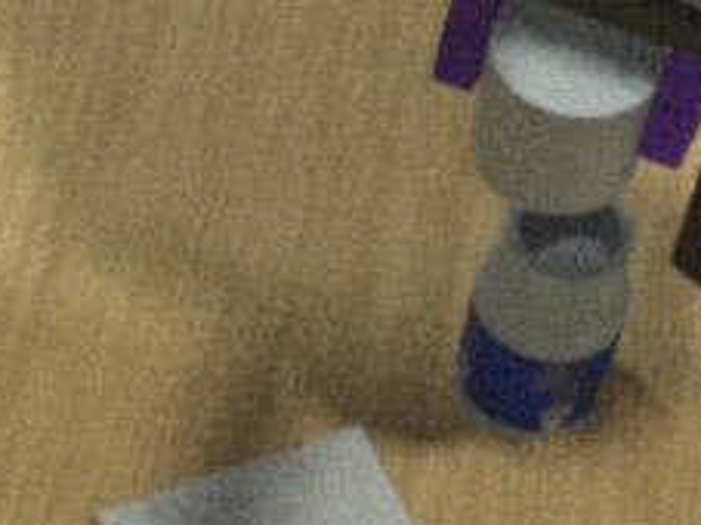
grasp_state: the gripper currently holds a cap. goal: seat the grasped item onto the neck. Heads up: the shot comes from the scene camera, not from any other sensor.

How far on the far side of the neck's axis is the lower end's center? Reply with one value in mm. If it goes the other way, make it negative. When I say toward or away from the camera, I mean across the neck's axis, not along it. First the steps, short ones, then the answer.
Lower end at [553, 147], neck at [570, 227]
Gap along the axis ≈ 35.1 mm
Pushed straight on, it lands at [526, 250]
Its miss has a component of 32.4 px to the near side
Scale that way ≈ 3.9 px/mm
Offset = 32.4 / 3.9 = 8.3 mm
Final answer: -8.3
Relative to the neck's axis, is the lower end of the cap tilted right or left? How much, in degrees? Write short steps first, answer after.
Lower end at [553, 147]
30 mm back along its center line: [577, 51]
If it were straight, that would be at [578, 50]
The difference has a component of 0.2 px left
At about 5.45 px/mm, that's 0.2 / 5.45 = 0.0 mm
Its top leans asin(0.0 / 30) = 0° that way
Final answer: 0 degrees
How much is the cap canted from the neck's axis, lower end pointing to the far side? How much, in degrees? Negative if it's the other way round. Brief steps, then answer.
If it were straight, the cap would be seen about 38° from end-on
It's seen about 38° from end-on
Its top leans 38 - 38 = 0°
Final answer: 0
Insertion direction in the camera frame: [0.04, 0.53, 0.85]
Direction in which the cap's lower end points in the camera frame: [0.04, 0.53, 0.85]
